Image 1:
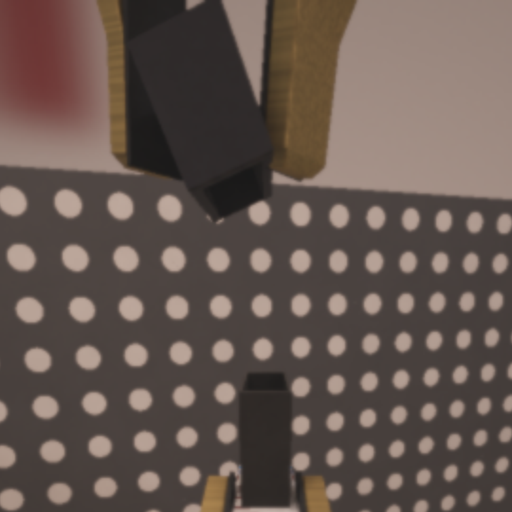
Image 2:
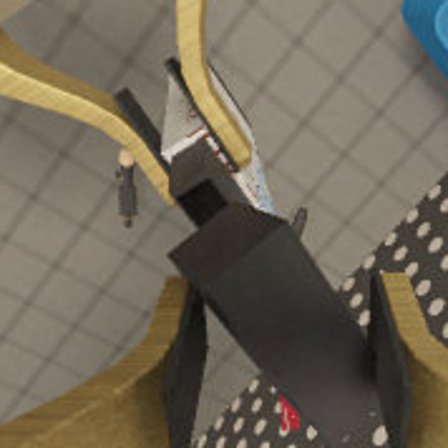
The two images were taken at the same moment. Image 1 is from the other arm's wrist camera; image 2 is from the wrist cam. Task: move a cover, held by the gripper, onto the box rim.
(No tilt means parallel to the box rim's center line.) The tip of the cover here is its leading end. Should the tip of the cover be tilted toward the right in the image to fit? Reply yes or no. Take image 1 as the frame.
no
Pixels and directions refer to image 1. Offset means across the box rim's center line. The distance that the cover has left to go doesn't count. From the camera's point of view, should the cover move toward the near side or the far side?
Toward the far side.
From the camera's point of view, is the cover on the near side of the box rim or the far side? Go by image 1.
The near side.
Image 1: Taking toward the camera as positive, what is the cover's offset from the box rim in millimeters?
1 mm
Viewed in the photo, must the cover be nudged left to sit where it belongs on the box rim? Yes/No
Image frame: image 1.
No
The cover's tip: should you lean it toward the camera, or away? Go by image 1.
toward
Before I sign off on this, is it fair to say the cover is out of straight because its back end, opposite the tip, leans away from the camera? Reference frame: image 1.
No
